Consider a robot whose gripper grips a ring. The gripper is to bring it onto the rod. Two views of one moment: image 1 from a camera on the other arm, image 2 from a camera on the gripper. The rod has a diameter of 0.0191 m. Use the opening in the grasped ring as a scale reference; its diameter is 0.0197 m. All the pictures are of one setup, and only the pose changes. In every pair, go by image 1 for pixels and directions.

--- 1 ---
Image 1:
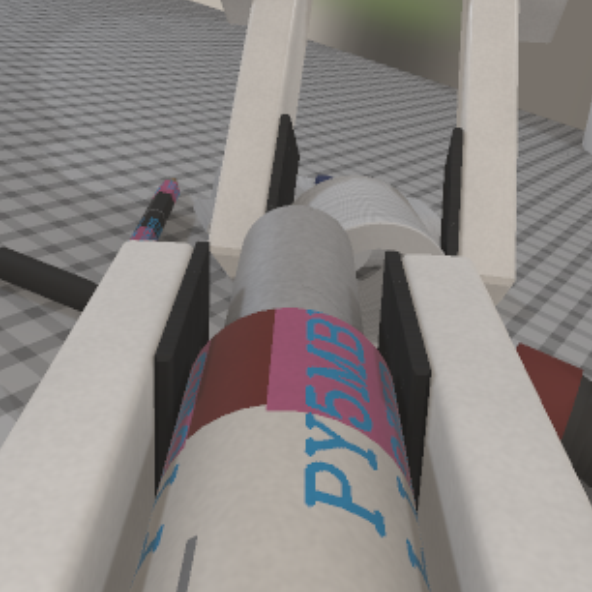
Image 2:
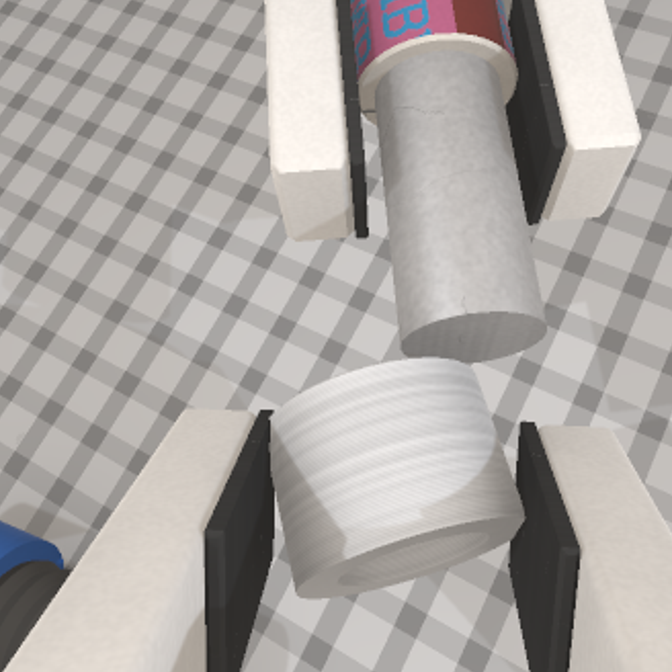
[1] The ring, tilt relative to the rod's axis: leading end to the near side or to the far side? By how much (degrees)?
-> Far side, 6 degrees

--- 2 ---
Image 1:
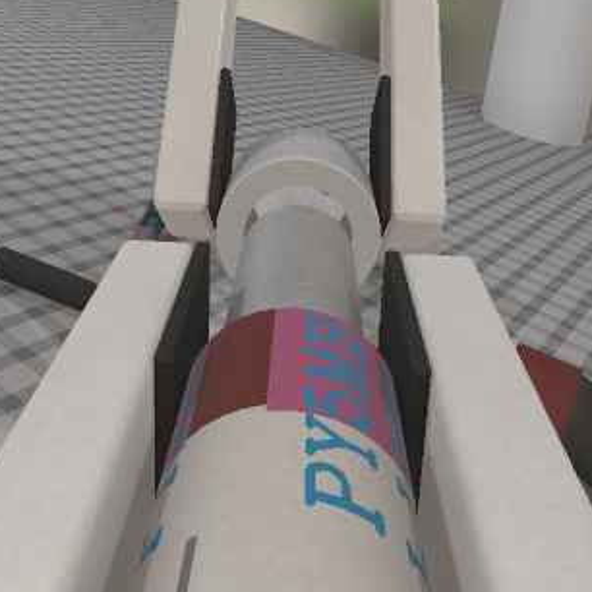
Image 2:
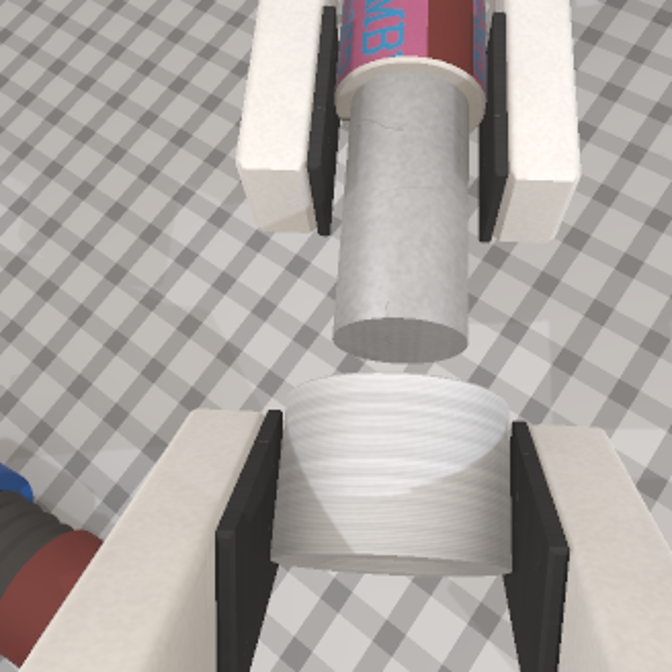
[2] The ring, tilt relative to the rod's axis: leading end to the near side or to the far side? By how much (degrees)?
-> 0 degrees

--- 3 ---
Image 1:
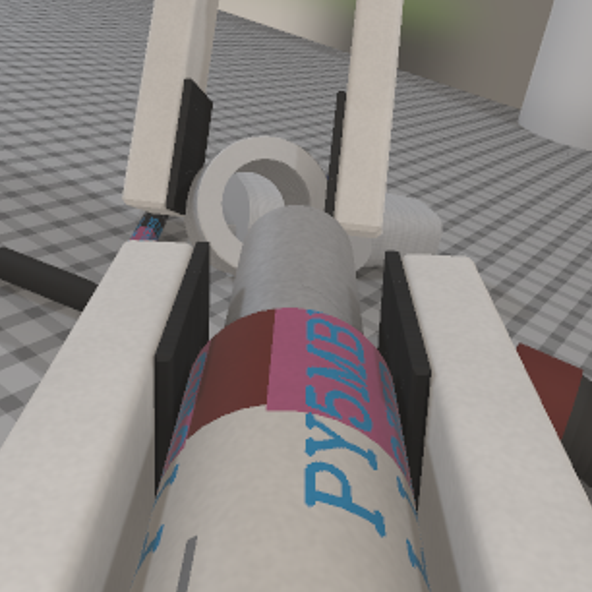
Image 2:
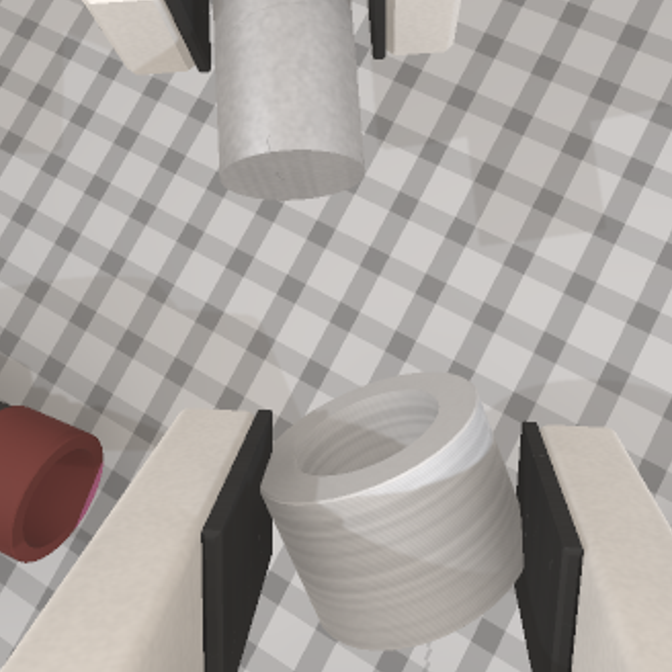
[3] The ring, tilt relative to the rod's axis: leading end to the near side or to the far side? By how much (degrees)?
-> Near side, 28 degrees

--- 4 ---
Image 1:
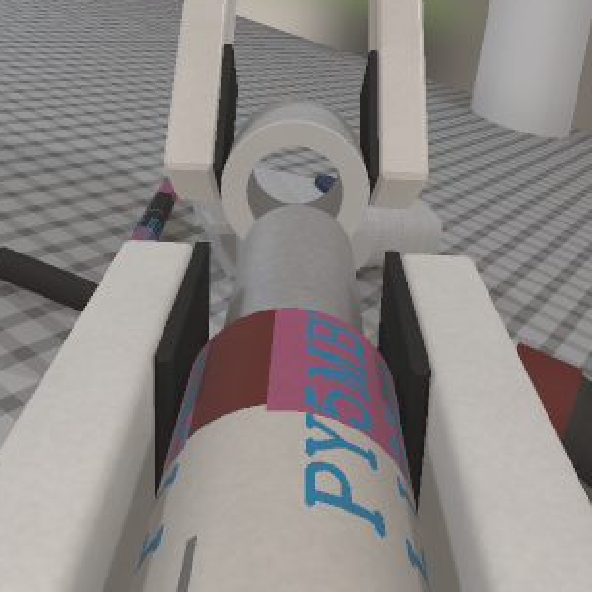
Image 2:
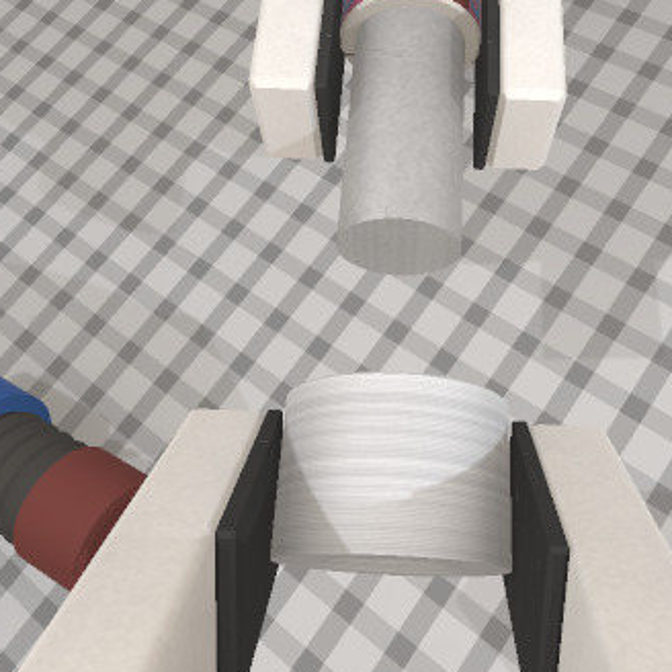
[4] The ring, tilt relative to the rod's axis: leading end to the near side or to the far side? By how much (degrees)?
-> Near side, 1 degree
